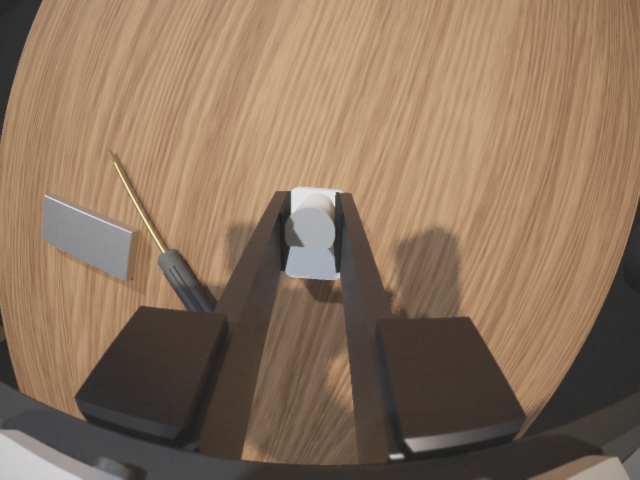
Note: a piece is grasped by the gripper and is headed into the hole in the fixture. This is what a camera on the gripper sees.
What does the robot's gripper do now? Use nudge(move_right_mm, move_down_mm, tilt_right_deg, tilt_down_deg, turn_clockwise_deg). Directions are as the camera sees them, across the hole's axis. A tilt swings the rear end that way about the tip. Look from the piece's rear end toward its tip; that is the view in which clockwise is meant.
nudge(-2.2, 17.4, 3, 0, 3)
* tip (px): [318, 208]
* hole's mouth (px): [314, 239]
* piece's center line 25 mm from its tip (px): [315, 216]
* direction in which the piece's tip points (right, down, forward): [0.04, -0.22, 0.97]
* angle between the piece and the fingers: 10.9°
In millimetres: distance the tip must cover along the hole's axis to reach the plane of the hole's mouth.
Hard to tell when looking along the axis: about 1 to 19 mm. A look from the side would help.
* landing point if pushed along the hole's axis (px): [318, 207]
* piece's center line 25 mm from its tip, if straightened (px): [318, 216]
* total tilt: 2.5°
